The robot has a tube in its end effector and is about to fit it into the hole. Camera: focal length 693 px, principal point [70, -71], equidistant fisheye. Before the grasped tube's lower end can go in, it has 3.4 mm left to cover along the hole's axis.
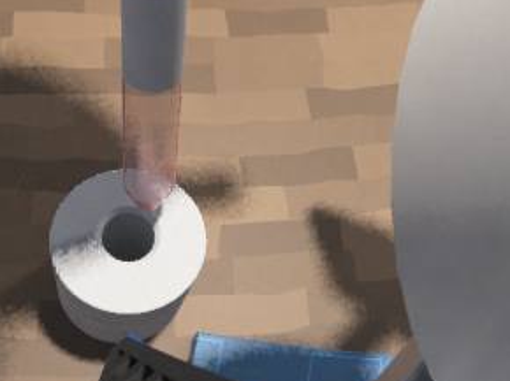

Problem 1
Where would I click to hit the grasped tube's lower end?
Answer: [147, 208]
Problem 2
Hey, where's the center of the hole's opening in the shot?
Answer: [128, 235]
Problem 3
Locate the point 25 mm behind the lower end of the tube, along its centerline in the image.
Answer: [150, 152]
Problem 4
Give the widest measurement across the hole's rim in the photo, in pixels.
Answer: 54
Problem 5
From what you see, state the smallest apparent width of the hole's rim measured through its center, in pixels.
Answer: 49
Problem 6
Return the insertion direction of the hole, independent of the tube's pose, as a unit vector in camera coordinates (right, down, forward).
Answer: [0.03, 0.69, 0.72]
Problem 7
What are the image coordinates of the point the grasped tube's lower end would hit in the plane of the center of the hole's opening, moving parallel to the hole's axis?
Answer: [147, 212]
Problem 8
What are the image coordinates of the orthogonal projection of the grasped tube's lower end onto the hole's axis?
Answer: [129, 231]
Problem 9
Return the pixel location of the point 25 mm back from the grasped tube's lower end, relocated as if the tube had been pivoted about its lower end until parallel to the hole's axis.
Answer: [154, 173]
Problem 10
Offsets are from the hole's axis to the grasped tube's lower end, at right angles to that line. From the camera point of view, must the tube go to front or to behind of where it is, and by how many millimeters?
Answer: To front, 8 mm
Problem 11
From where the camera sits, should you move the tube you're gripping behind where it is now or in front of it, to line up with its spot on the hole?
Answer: In front
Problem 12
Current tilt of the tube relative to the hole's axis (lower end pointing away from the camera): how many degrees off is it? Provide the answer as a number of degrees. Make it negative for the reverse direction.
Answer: -14.2
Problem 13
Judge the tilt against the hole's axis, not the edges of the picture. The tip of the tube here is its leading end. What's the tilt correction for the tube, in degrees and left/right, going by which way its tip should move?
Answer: 4.4° left
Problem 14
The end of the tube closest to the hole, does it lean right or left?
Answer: It leans right.
